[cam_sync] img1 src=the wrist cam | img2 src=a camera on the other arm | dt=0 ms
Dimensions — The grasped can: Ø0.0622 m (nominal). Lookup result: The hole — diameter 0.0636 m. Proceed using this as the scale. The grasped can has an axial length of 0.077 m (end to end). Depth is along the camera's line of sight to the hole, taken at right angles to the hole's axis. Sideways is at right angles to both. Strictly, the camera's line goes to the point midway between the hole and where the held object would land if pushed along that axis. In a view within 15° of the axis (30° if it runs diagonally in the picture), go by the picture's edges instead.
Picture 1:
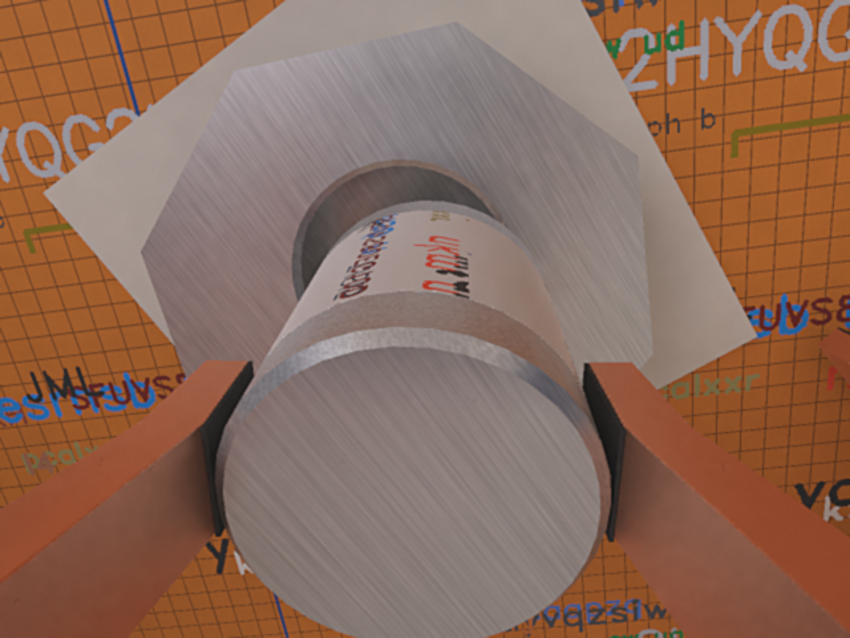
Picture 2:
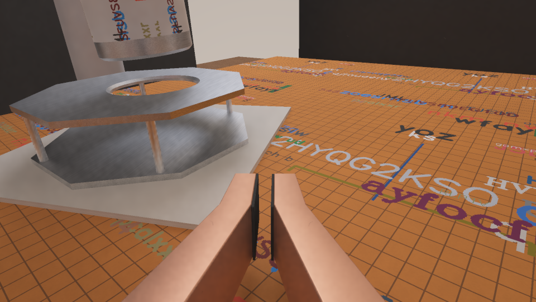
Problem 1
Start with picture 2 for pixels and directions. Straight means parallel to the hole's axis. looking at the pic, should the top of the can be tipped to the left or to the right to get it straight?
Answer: right

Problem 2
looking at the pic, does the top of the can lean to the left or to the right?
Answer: left

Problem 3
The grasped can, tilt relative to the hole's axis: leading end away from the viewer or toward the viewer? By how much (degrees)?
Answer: 0°

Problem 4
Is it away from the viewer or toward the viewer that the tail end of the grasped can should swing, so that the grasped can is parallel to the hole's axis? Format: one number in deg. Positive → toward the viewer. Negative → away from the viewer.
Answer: 0
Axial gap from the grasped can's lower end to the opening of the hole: 0.0238 m
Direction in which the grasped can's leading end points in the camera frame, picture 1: [0.05, -0.40, 0.91]
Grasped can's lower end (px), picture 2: [148, 52]
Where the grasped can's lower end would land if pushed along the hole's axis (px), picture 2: [154, 86]
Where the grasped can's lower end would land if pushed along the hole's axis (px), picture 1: [431, 286]

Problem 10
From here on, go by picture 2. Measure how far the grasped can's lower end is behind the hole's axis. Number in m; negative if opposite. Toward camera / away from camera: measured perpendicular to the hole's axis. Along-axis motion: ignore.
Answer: -0.0093

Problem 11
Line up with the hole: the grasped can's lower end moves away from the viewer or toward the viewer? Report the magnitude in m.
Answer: 0.0093 m away
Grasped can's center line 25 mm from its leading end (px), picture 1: [425, 357]
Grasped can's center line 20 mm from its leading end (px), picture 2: [140, 21]
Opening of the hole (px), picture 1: [403, 274]
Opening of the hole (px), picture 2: [154, 84]
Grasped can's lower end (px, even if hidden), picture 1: [429, 314]
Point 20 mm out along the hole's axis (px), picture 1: [398, 295]
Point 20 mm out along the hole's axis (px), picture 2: [149, 56]

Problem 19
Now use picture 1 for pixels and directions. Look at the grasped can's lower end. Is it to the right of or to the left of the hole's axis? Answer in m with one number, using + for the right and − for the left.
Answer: 0.0089
